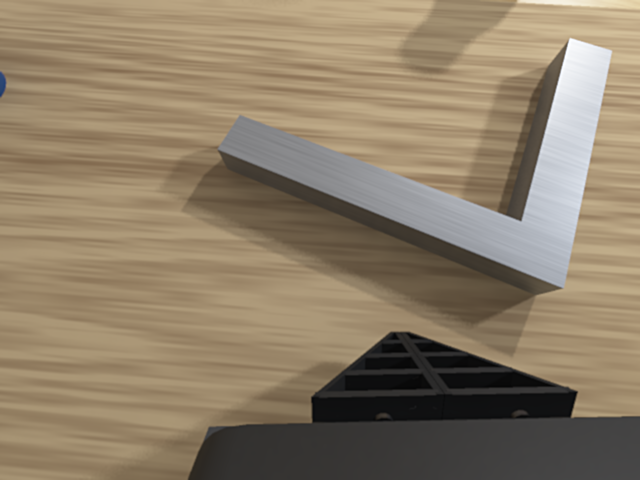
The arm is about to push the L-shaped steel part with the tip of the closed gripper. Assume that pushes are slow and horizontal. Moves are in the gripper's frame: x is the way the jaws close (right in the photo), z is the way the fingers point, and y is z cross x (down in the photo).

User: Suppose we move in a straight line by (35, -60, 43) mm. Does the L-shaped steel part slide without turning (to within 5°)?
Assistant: Yes.

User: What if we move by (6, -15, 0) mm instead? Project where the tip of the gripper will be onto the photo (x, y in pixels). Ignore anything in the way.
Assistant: (414, 313)
